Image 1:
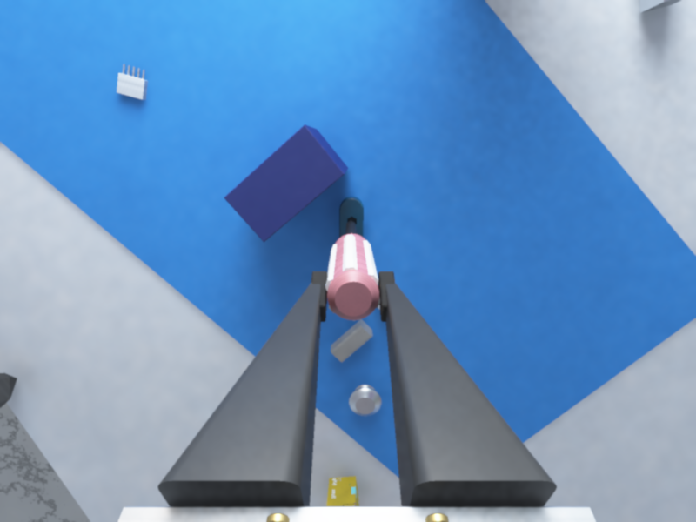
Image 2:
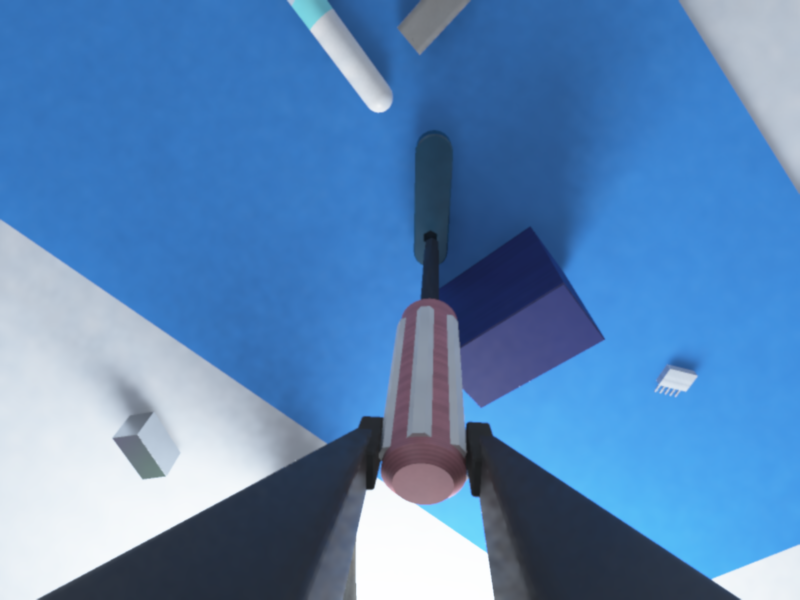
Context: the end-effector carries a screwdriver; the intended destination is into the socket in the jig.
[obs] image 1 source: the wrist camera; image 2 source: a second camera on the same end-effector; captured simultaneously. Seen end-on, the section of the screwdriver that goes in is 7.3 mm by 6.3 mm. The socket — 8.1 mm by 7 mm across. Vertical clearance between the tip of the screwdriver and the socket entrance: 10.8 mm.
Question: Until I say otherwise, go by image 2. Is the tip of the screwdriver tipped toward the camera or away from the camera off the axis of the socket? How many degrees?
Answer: away, 0.2°

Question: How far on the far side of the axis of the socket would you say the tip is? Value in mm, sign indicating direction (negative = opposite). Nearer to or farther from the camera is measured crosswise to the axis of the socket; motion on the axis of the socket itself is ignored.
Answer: -0.7

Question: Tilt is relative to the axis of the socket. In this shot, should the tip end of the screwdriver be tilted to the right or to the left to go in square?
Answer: It should be tilted to the left.

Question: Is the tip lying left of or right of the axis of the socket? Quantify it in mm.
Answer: right, 0.6 mm
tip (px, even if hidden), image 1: [350, 225]
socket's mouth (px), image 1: [351, 221]
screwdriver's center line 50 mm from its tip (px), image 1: [351, 241]
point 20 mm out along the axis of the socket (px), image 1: [351, 226]
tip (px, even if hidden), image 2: [431, 244]
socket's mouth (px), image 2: [430, 237]
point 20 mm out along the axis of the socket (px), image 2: [431, 253]
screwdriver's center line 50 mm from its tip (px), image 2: [430, 292]
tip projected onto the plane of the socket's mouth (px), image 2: [431, 236]
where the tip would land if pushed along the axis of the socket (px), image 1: [351, 222]
